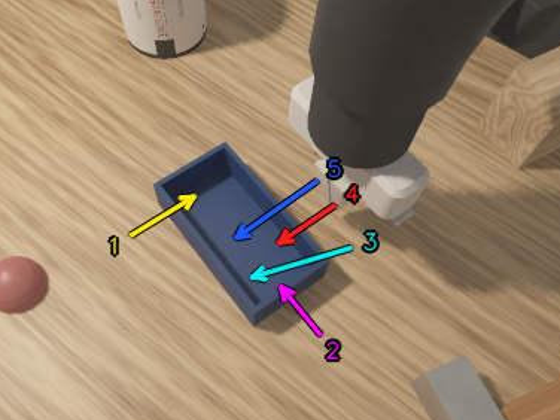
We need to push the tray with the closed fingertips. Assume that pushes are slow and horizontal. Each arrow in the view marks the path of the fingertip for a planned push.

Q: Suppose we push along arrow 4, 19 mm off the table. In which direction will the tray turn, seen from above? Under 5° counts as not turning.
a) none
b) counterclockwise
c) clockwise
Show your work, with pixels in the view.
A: The push goes from (334, 205) to (279, 242).
In the view, it goes mostly left.
The center of mass is at (238, 233). Projected to the push's height, it's at (238, 227).
The push's line passes below the center of mass.
Pushing left, below the center of mass, turns it clockwise.
Answer: c
